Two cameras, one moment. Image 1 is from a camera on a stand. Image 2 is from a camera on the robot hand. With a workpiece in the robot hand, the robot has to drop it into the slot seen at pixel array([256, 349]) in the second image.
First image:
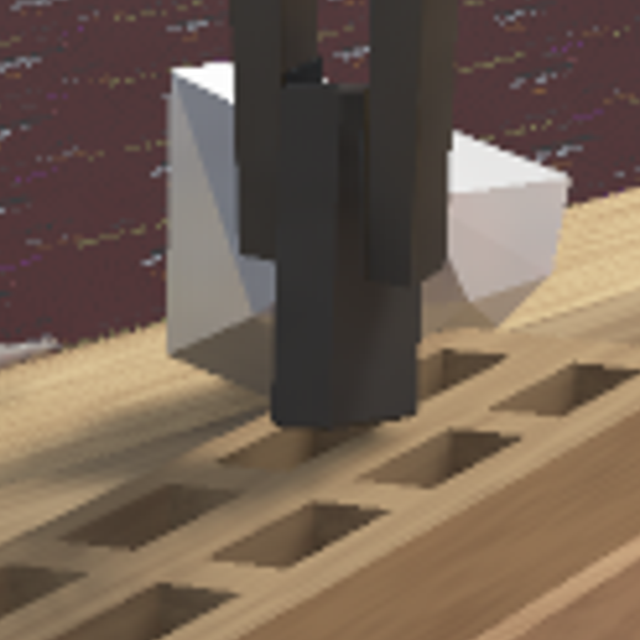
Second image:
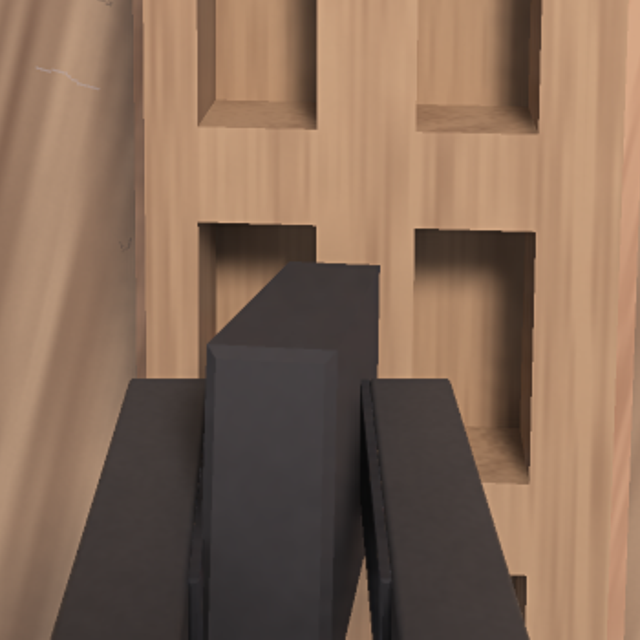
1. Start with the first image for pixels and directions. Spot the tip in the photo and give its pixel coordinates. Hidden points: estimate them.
[345, 423]

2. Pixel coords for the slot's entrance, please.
[300, 441]

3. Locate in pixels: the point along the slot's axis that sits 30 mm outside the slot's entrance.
[294, 251]

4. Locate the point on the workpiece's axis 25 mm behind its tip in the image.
[350, 259]

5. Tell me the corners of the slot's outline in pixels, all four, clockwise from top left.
[209, 463], [312, 412], [388, 420], [287, 472]

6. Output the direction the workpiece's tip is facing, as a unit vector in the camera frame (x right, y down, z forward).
[-0.03, 1.00, -0.01]

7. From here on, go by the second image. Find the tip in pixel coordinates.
[332, 381]

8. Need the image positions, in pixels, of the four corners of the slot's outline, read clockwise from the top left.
[197, 222], [316, 225], [314, 475], [199, 470]

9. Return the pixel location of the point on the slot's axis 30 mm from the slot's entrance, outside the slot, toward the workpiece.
[221, 470]

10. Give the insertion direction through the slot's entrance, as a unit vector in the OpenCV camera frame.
[0.09, -0.13, 0.99]

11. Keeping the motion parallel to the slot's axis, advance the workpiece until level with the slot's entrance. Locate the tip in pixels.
[334, 366]

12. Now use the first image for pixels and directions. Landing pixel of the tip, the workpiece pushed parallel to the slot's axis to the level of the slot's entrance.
[345, 450]

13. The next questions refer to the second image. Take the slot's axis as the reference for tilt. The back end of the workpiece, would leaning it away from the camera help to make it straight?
Yes

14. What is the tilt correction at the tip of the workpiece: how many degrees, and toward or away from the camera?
10° toward the camera

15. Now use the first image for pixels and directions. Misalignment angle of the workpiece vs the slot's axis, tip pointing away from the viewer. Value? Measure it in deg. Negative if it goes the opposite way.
-11

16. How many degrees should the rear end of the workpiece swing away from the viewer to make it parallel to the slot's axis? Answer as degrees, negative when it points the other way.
-11
